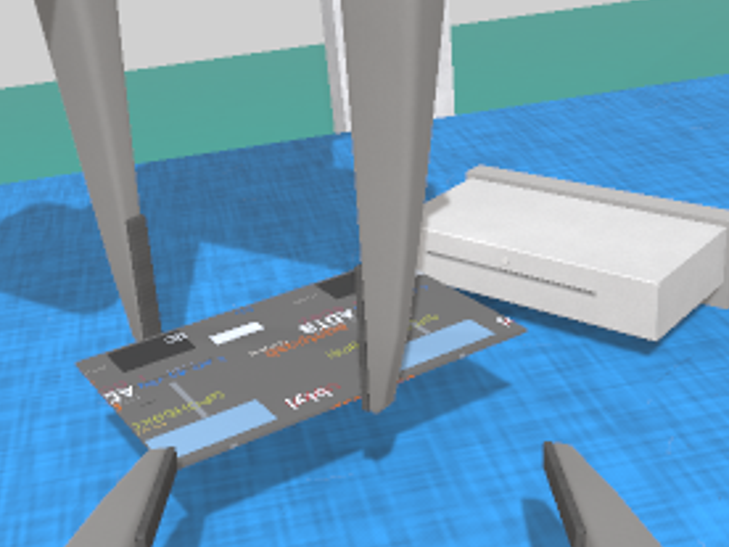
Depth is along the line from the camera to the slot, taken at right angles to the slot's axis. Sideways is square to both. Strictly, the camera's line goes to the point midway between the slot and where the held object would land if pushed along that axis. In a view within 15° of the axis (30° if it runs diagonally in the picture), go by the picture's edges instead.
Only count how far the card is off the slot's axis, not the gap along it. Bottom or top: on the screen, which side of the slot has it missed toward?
top
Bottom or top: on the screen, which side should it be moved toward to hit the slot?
bottom
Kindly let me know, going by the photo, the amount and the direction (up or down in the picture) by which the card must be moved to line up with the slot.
Down, 3.1 mm
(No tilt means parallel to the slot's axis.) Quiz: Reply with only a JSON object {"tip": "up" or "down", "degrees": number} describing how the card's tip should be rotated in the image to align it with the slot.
{"tip": "up", "degrees": 12}
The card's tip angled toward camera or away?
toward
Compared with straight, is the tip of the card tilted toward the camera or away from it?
The tip is tilted 13° toward the camera.
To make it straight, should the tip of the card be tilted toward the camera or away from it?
The tip should be tilted 13° away from the camera.
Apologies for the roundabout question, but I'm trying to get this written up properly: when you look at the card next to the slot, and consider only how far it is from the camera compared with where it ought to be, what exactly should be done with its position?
Move it farther from the camera
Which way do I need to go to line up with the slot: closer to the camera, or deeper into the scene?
Deeper into the scene.
